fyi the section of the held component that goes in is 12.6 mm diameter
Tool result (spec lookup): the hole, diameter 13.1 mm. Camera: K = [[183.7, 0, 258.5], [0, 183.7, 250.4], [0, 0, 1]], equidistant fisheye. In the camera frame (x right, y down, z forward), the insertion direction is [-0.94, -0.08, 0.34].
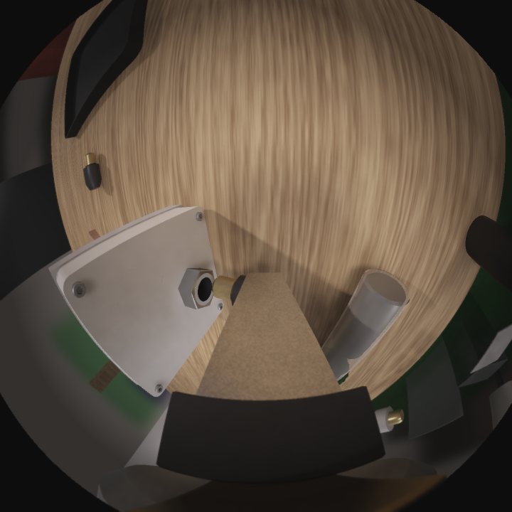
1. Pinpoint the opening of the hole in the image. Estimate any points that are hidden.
(205, 289)
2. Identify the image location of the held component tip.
(215, 285)
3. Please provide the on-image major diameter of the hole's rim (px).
24 px
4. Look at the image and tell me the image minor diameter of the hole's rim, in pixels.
14 px
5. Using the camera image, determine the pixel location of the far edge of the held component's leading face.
(219, 286)
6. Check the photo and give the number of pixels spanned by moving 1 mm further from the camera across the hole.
1.1
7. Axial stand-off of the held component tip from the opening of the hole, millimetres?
2.7 mm
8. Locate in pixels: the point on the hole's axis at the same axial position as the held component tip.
(209, 290)
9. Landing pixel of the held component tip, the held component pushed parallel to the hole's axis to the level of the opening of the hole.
(212, 284)
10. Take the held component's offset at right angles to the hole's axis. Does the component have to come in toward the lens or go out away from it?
in
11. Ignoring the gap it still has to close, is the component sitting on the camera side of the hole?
No
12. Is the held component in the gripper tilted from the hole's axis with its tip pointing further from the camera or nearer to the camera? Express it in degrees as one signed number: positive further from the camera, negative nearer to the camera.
-4
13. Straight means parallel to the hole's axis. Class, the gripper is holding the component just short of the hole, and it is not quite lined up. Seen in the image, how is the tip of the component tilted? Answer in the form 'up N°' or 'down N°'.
up 3°
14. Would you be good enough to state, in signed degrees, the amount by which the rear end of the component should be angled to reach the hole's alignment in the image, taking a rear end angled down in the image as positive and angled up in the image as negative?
-3°
